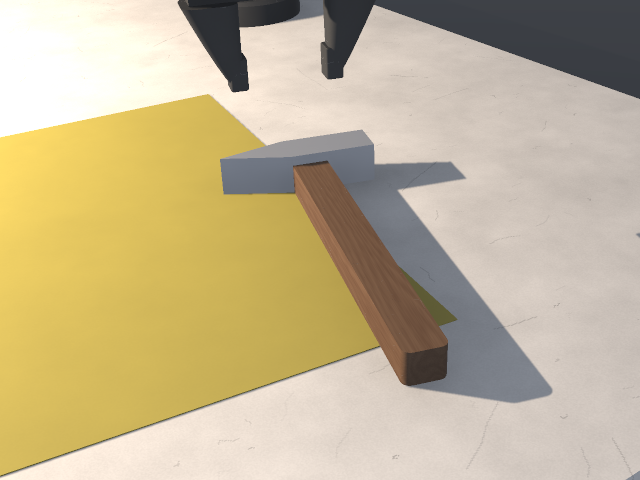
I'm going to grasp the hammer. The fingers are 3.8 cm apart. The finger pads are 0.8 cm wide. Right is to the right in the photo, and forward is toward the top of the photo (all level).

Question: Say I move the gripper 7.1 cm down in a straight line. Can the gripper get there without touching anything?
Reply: No
